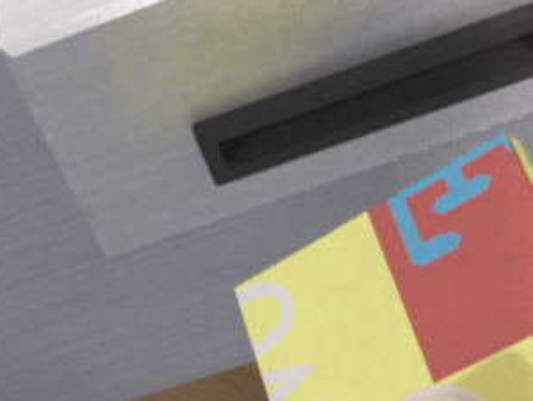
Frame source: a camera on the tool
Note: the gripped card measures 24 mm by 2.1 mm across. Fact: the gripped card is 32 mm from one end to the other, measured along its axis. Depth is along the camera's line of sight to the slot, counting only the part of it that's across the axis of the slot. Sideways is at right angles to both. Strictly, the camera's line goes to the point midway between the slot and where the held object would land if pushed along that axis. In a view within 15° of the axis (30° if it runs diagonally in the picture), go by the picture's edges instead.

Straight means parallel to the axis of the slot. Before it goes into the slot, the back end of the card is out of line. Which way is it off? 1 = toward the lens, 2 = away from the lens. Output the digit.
2
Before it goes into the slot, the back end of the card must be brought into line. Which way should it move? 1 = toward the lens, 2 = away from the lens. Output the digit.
1
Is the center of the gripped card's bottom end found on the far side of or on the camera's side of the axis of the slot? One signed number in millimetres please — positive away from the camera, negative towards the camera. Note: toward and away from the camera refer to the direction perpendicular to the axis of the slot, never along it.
1
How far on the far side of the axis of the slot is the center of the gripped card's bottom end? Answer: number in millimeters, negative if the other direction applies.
1
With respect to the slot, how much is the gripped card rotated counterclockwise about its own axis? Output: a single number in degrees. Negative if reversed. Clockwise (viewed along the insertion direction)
25
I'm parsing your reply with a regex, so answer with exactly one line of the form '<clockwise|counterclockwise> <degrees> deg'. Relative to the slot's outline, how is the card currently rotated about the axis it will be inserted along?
counterclockwise 25 deg
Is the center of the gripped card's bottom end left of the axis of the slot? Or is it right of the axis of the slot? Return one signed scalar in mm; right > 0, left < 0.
-4
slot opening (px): [375, 102]
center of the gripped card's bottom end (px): [368, 217]
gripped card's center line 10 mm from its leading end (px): [414, 335]
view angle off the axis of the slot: 41°
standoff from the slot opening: 10 mm
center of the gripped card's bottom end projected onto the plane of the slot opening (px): [333, 133]
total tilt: 17°
